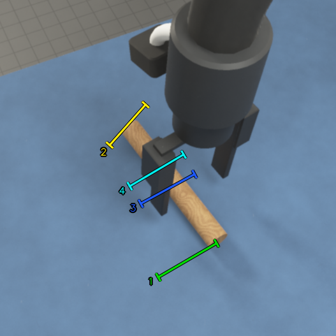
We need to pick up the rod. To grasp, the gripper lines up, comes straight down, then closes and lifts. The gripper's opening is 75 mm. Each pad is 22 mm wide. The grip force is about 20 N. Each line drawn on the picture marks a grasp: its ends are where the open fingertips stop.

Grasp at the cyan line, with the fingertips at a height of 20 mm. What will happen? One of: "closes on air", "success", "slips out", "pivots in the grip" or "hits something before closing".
slips out
